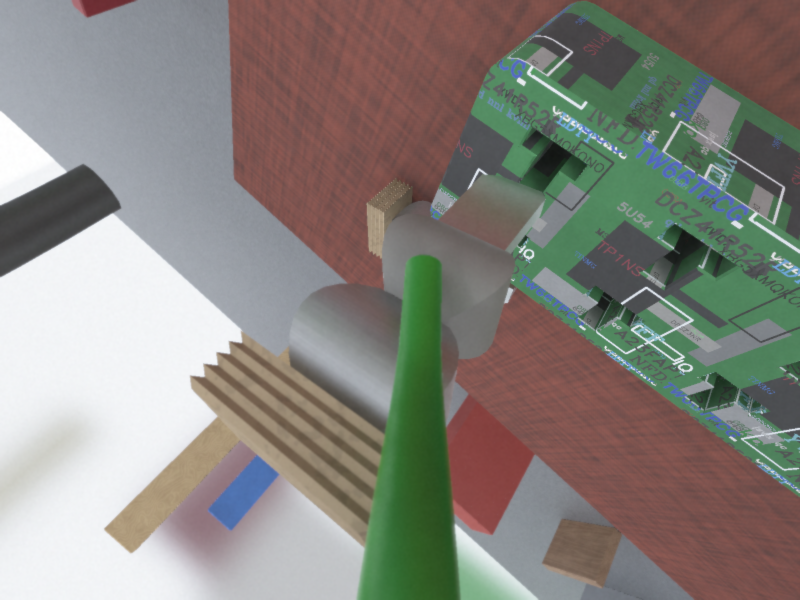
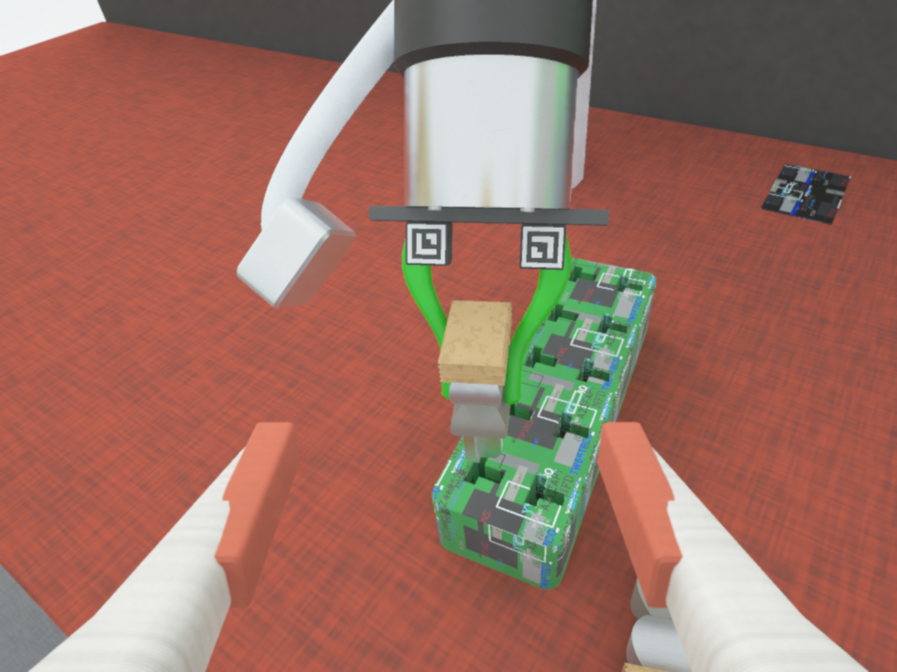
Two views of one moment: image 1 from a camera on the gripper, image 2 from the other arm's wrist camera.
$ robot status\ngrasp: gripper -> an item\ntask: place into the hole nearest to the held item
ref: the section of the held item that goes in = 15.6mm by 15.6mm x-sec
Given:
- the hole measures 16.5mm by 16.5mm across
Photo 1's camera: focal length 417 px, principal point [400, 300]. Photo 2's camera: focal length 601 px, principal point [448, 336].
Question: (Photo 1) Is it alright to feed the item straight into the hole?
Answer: No. Twist the item 17° clockwise, as seen from its rear end. Then slide it straight in.
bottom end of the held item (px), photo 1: [516, 201]
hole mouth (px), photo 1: [542, 171]
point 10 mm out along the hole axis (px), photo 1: [525, 191]
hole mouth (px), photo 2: [486, 472]
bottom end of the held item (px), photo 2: [485, 453]
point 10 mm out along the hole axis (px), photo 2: [485, 459]
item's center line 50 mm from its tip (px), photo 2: [479, 380]
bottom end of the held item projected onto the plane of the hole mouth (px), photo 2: [486, 472]
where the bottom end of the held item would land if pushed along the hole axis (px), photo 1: [542, 170]
